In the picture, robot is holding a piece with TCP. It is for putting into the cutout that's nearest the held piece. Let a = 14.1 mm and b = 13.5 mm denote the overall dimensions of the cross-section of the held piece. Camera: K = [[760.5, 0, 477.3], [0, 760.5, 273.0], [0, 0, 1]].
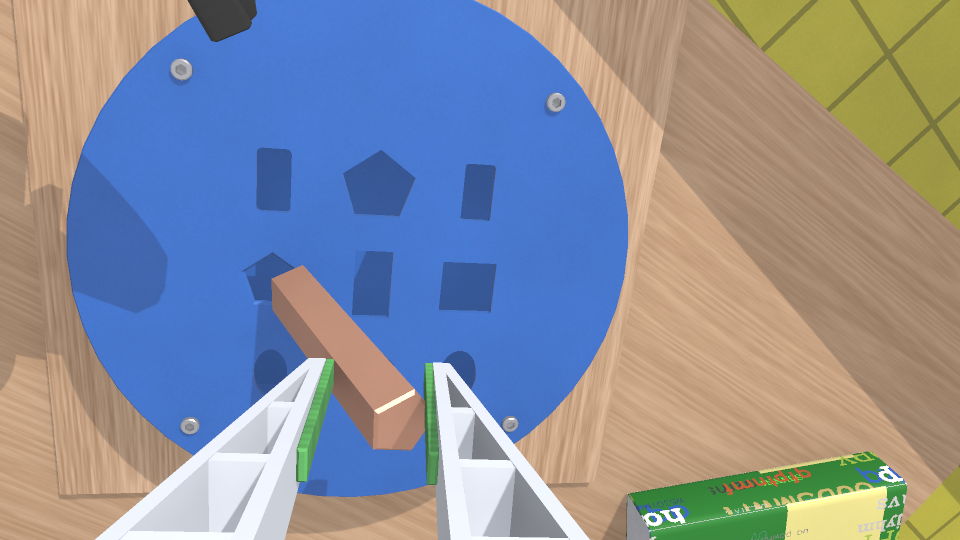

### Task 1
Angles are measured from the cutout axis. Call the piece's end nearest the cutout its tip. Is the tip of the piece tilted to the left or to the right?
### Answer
The tip is tilted to the left.

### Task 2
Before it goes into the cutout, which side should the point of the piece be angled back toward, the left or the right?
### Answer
It should be angled back toward the right.

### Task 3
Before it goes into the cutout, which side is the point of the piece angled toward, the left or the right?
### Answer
It's angled toward the left.

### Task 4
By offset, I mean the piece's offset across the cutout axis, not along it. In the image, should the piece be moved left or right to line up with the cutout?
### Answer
Left

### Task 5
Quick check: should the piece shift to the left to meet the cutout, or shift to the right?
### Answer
It should shift to the left.

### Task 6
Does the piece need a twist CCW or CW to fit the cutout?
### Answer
It needs a 15° twist CCW.

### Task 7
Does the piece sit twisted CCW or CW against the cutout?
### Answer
It sits twisted 15° CW.

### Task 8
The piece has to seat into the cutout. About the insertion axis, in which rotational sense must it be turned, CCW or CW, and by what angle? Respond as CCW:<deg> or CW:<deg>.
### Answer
CCW:15
